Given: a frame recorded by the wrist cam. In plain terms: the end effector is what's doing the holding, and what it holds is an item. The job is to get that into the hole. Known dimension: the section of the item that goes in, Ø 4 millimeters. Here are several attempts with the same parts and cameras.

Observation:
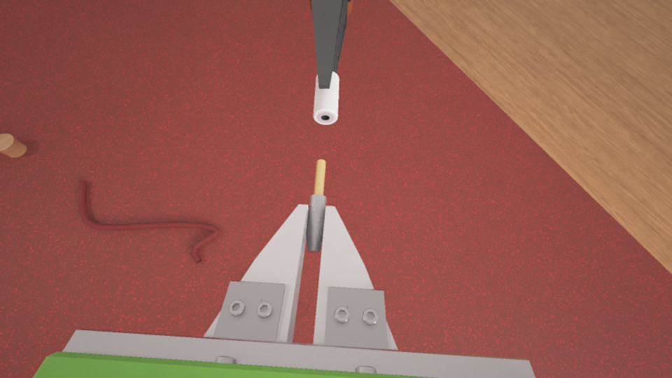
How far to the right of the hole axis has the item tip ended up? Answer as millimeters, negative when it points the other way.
-1
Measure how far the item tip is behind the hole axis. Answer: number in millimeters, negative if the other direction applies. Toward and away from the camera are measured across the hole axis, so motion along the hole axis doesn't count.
-2
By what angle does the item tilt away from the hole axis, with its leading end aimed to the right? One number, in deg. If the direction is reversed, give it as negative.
1.3
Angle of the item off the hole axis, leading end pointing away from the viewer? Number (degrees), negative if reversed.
2.5
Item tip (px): (321, 160)
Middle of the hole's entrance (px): (325, 117)
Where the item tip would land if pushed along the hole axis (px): (324, 115)
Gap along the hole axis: 24 mm

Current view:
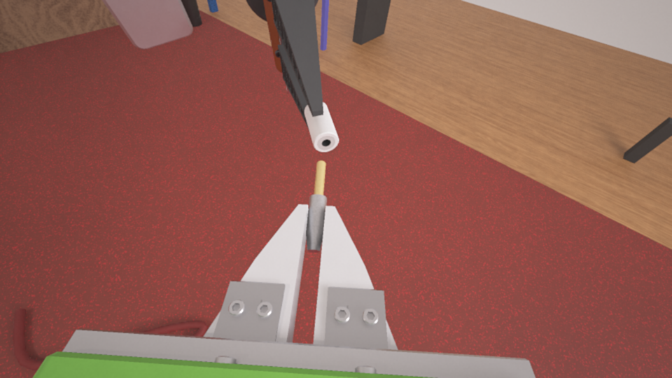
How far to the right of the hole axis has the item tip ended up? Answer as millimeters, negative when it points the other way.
-5
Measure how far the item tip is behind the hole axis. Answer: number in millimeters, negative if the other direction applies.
4
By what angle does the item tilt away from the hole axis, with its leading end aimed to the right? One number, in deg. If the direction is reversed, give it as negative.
17.8
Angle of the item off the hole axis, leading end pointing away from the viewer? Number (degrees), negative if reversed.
-6.4
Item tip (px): (321, 162)
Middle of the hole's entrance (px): (326, 142)
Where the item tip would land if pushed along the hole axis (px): (318, 151)
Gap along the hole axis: 7 mm

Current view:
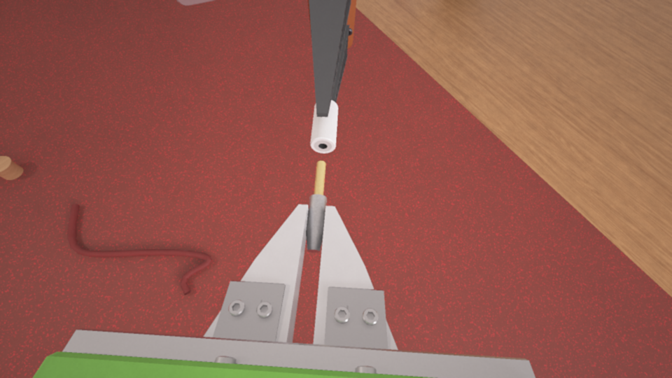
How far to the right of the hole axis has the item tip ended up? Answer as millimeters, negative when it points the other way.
0
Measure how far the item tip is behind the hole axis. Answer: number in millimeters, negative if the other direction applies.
0
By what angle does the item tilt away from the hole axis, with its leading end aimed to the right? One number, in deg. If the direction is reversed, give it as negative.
0.0
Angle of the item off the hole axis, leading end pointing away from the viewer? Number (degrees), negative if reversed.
0.0
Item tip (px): (321, 162)
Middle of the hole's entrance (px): (322, 146)
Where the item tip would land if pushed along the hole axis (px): (322, 146)
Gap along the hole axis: 9 mm

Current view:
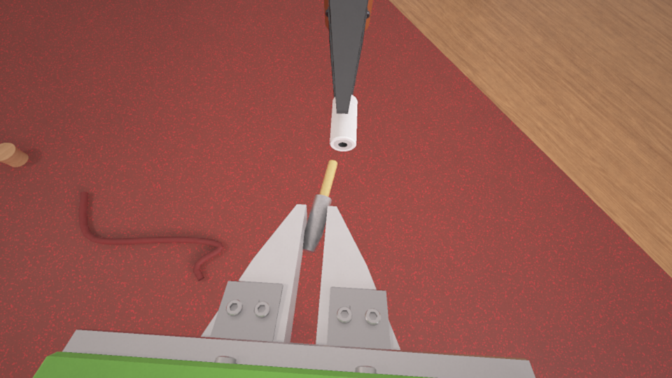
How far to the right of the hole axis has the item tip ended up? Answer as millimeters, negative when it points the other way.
-4
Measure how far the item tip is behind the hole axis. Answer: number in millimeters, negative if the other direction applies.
1
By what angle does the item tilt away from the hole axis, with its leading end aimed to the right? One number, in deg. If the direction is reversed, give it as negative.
10.6
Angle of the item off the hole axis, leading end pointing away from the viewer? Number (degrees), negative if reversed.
0.1
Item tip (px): (333, 161)
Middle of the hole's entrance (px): (342, 144)
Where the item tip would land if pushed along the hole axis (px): (334, 145)
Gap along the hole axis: 8 mm

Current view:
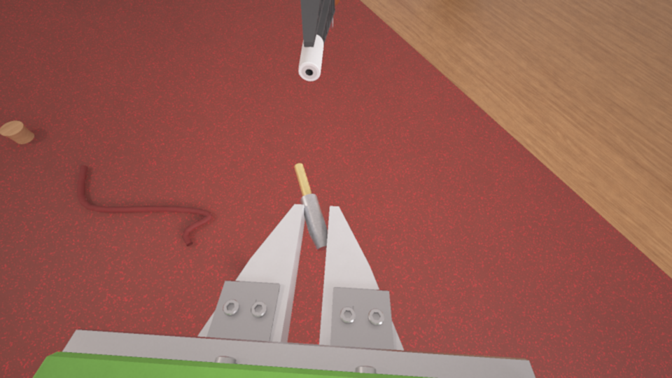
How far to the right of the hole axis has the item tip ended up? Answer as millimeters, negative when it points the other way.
1
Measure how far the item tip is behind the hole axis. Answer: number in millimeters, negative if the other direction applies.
4
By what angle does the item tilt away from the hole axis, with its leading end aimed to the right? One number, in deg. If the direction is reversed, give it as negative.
-19.5
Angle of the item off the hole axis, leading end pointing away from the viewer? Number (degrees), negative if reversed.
6.4
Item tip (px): (298, 165)
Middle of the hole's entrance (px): (309, 72)
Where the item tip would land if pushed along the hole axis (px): (310, 78)
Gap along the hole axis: 56 mm

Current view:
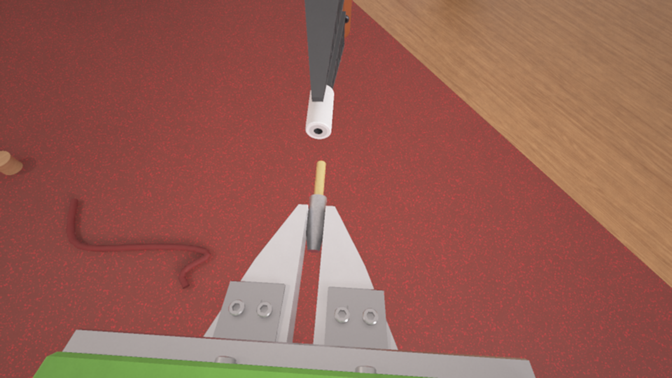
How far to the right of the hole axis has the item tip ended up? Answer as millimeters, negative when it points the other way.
3
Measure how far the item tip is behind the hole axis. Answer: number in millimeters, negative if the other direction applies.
4
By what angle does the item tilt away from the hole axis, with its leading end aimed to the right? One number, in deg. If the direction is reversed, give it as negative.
0.0
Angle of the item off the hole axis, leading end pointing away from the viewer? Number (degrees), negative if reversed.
0.0
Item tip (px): (321, 162)
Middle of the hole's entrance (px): (318, 131)
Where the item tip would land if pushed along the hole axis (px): (323, 137)
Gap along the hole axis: 14 mm

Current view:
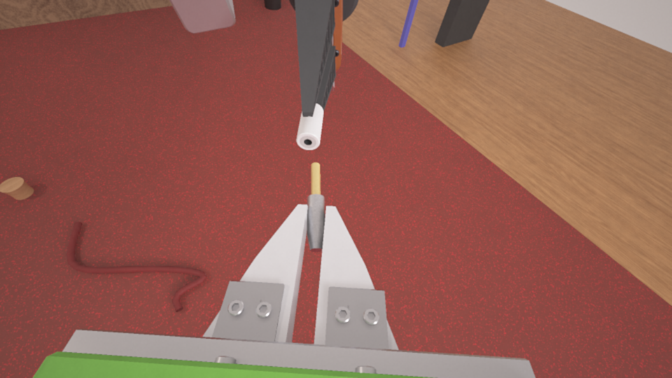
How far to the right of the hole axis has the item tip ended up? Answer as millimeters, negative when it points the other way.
5
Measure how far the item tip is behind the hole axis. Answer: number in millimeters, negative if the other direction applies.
-4
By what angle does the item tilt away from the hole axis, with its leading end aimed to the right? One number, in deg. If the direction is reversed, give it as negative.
-6.4
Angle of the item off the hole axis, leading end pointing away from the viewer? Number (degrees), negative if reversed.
-3.3
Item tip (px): (315, 164)
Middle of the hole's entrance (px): (308, 142)
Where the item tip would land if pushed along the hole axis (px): (318, 137)
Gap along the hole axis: 17 mm

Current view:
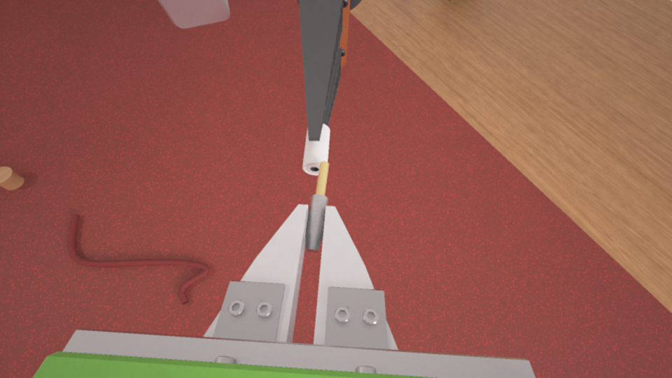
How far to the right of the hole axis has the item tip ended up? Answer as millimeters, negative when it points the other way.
4
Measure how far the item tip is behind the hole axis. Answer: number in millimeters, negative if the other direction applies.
-9
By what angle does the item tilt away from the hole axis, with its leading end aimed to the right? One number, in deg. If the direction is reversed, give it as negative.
2.9
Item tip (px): (324, 162)
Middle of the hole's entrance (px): (314, 169)
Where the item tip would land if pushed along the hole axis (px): (324, 159)
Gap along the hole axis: 2 mm
